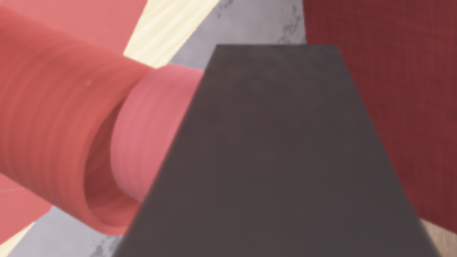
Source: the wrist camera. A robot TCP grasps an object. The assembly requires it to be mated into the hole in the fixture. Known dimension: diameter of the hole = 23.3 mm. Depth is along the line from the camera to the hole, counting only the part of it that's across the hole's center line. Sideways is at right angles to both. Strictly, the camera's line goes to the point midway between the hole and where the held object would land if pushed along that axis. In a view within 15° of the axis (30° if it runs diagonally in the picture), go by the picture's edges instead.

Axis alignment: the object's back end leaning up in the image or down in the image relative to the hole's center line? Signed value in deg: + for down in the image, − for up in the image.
-4.0
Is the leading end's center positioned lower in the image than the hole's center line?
no
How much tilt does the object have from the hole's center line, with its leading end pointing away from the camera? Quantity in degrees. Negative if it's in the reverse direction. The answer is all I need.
-2.3
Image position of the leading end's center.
(159, 130)
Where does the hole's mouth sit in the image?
(143, 154)
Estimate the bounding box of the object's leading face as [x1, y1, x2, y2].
[110, 64, 202, 197]
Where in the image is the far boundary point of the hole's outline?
(183, 173)
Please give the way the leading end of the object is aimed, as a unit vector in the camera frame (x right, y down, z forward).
[-0.83, -0.19, 0.53]
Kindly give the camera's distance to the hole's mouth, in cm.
13.6 cm
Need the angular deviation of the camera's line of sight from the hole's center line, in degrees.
50.5°
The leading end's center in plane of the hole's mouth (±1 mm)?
yes
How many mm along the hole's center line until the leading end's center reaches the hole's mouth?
1.0 mm
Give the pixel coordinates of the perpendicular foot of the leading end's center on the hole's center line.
(147, 157)
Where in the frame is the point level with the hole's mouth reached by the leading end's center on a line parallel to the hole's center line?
(154, 128)
